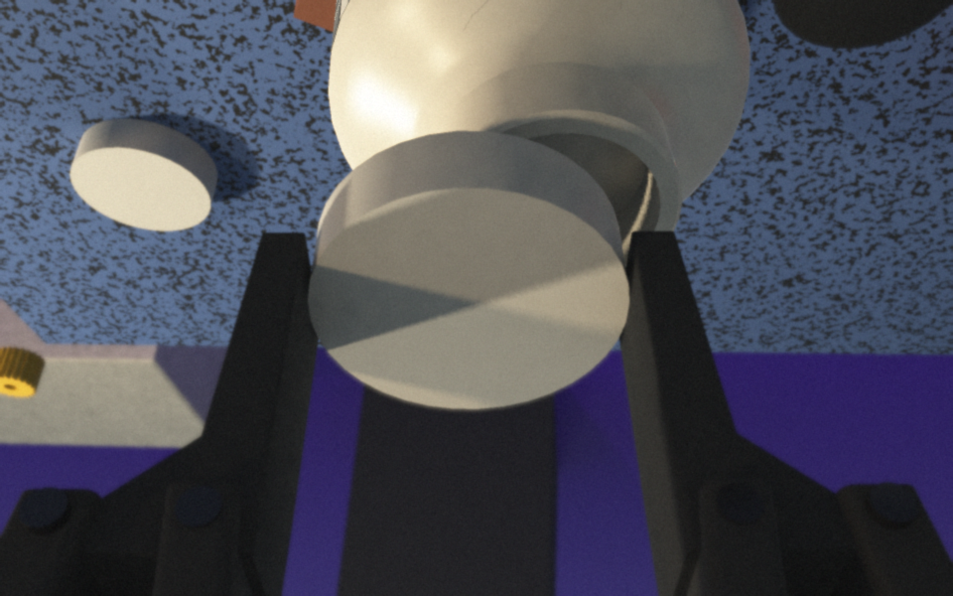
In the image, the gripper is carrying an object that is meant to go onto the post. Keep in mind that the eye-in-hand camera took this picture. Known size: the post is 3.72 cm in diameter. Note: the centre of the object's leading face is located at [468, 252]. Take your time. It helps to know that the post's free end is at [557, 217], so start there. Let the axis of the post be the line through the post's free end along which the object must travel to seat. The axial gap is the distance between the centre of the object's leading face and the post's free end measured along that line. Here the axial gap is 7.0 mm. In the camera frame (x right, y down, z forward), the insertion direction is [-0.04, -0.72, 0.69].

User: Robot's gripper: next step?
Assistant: Swing the object's rear end 2° to the right, pivoting on its leading end. Move the object 13 mm to the right and 1 mm away from the viewer. Then slide it straight on.
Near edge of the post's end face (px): [551, 118]
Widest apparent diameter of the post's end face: 243 px
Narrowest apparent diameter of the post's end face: 180 px
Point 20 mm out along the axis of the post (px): [572, 316]
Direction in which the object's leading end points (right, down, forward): [-0.01, -0.72, 0.69]
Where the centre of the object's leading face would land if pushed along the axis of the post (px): [466, 219]
